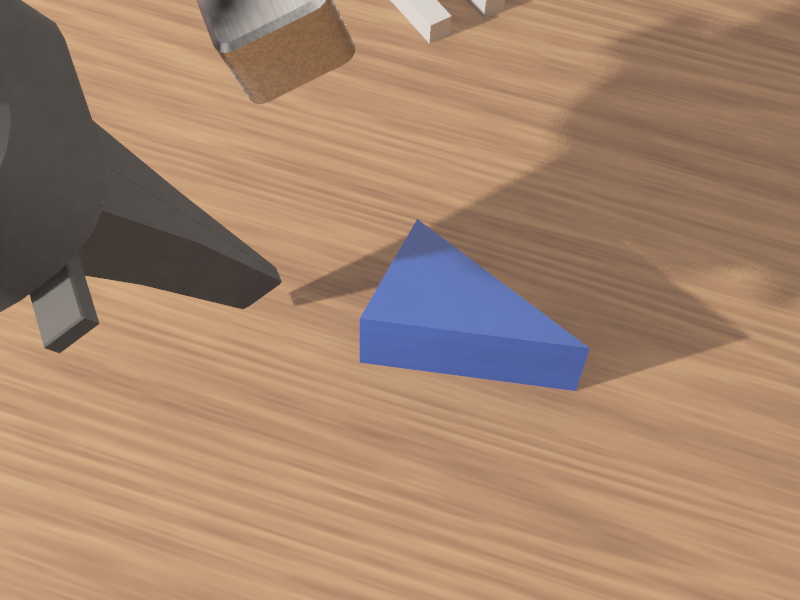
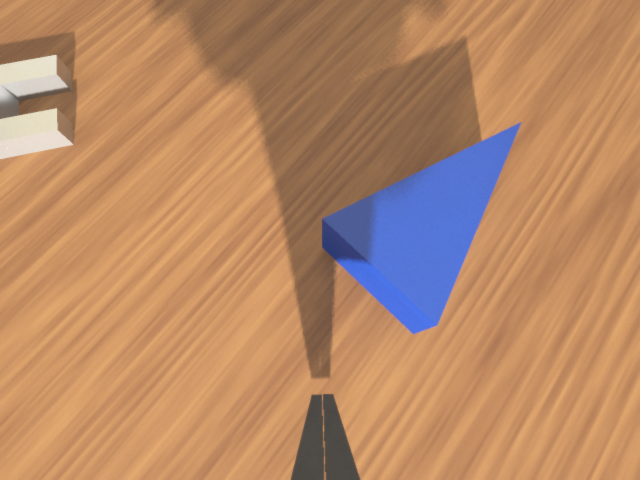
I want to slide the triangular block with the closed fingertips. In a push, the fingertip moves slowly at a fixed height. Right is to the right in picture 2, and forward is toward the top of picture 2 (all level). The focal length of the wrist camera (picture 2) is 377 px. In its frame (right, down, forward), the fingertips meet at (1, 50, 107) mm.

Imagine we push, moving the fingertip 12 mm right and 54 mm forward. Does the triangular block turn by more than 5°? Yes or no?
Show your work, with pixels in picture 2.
The push goes from (323, 416) to (359, 236).
In picture 2, it goes mostly up.
The center of mass is at (418, 231).
The push's line passes left of the center of mass.
Pushing up, left of the center of mass, turns it clockwise.
Answer: Yes
